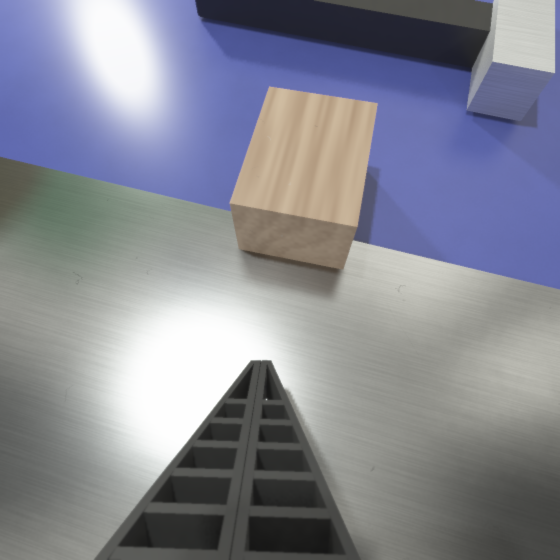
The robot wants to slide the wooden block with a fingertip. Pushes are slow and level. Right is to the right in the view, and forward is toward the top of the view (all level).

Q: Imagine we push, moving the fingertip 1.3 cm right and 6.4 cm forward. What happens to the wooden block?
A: It slides along with almost no turn.

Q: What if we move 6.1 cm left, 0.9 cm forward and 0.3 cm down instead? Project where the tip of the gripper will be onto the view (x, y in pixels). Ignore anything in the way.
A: (84, 350)

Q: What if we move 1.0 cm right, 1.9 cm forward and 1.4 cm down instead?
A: (290, 334)
